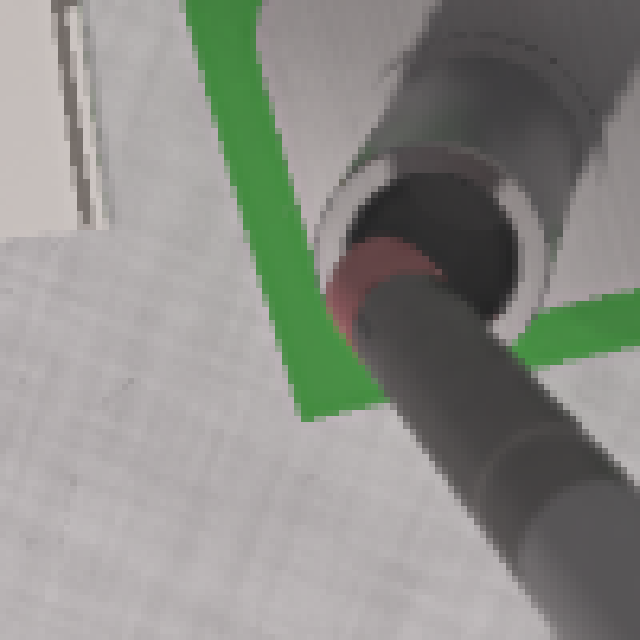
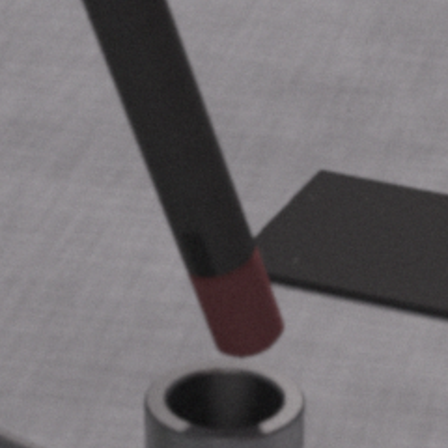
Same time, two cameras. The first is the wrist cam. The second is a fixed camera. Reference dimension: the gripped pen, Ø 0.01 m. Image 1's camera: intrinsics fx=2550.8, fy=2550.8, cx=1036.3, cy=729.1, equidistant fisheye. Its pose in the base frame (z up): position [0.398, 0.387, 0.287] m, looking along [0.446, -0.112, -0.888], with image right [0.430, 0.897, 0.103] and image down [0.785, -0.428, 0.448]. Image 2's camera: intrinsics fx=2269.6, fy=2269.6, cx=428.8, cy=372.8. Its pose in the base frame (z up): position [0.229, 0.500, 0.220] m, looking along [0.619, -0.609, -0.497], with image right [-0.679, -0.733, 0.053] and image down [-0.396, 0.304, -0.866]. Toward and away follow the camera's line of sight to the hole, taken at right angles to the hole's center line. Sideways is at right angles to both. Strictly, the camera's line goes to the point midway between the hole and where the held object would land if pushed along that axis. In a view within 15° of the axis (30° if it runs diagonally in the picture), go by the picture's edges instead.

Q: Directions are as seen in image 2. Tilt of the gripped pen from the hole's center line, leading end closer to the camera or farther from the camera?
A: farther
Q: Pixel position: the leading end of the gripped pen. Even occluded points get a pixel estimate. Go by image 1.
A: (379, 289)
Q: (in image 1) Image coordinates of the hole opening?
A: (431, 260)
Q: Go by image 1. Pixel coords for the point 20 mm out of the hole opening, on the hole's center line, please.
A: (403, 325)
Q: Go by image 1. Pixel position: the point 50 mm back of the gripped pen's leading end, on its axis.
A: (507, 448)
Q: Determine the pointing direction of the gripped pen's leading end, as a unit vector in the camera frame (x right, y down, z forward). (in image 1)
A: [-0.42, -0.38, 0.83]
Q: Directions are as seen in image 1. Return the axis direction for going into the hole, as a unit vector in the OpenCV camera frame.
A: [-0.10, -0.45, 0.89]
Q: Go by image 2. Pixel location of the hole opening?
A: (224, 397)
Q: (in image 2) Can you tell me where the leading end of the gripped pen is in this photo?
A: (251, 339)
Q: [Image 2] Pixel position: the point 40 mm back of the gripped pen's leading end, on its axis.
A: (159, 93)
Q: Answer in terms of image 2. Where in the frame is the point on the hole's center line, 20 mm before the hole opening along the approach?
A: (226, 269)
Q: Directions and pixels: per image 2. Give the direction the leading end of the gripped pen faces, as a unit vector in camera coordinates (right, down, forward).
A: [0.25, 0.77, 0.59]
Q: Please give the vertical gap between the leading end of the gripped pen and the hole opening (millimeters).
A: 8.8 mm
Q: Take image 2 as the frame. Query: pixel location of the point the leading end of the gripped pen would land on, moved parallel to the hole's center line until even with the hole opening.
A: (251, 395)
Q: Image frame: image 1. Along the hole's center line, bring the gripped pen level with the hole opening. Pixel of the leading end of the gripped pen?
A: (392, 262)
